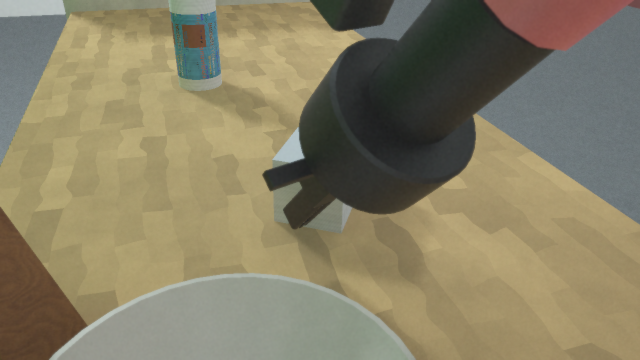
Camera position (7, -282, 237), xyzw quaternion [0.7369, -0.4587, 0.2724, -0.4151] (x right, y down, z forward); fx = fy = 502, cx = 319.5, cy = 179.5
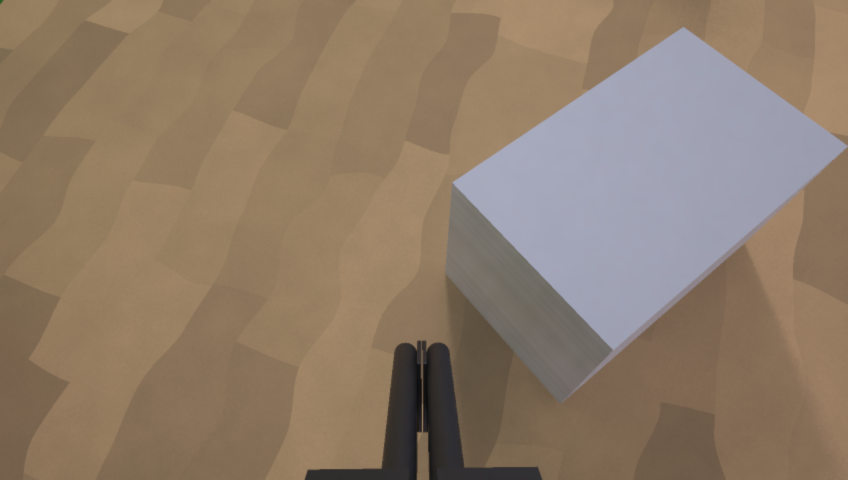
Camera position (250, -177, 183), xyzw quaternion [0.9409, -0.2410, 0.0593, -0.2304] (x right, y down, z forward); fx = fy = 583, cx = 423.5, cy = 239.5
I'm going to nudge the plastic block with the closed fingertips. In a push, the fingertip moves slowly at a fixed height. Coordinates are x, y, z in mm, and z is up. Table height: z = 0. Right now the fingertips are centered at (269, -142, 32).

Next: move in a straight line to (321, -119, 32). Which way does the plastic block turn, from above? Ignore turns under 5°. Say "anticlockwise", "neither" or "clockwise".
clockwise
